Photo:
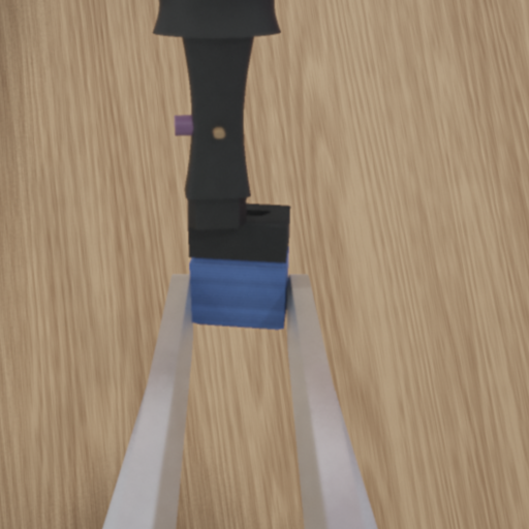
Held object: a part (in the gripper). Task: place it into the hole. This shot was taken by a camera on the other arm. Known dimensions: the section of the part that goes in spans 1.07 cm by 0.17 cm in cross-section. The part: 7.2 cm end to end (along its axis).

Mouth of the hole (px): x=240, y=212
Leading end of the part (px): x=217, y=227
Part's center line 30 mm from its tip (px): x=217, y=60
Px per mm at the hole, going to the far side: 2.2
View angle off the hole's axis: 66°
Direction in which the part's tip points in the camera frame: [-0.01, 0.88, 0.47]
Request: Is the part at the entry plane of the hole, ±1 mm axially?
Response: Yes
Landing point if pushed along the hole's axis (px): x=217, y=229
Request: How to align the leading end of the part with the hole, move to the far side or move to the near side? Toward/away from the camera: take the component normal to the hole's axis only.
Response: Far side
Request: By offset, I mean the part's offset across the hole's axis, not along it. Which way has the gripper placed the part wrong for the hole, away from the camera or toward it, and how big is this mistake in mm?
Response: Toward the camera, 7.5 mm.
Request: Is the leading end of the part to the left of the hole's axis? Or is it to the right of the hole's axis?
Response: Left
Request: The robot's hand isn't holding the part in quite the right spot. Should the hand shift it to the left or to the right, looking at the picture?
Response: It should shift it to the right.
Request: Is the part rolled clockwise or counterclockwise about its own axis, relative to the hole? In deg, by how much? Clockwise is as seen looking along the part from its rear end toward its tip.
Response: Counterclockwise, 14°
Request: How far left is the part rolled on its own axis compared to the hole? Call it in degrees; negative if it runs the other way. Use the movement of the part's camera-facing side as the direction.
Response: -14
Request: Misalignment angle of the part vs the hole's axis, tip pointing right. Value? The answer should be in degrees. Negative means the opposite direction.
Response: -1
